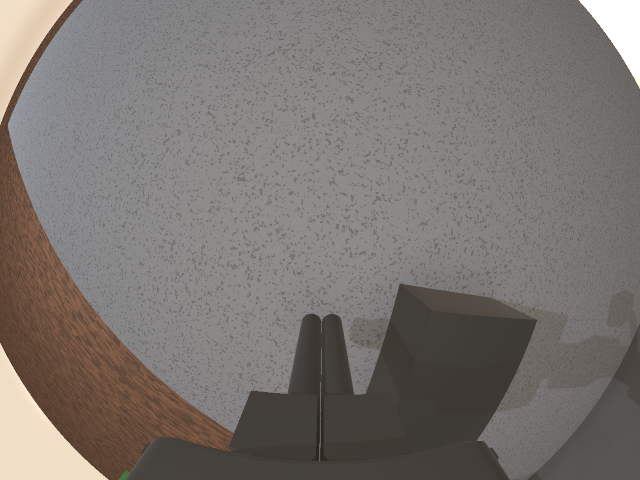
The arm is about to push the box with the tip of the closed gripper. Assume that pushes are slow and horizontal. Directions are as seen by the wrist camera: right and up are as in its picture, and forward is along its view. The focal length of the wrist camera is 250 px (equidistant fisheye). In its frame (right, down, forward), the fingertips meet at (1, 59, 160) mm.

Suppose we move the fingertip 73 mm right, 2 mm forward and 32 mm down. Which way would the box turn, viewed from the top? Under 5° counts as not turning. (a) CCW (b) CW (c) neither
c

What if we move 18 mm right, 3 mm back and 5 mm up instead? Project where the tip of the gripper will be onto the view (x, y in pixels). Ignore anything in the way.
(348, 322)
